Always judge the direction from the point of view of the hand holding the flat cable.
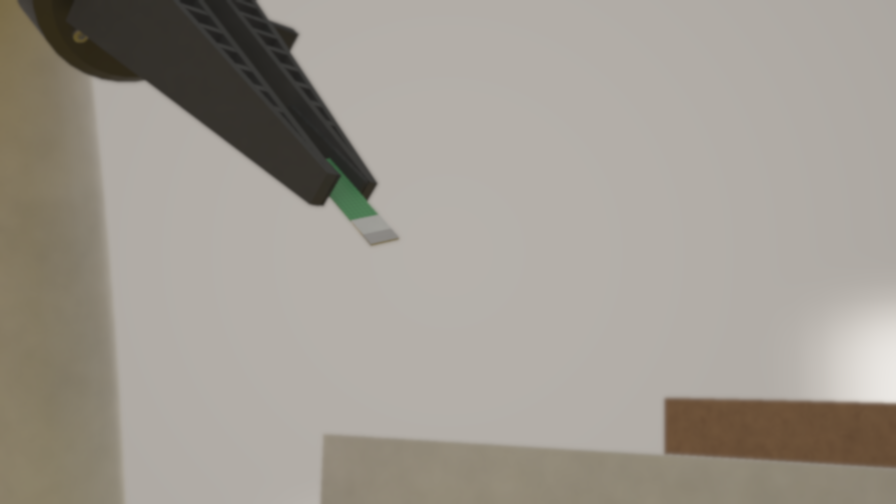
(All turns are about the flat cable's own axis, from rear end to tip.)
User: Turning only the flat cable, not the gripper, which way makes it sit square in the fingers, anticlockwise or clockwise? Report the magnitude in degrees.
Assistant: anticlockwise, 20.8°
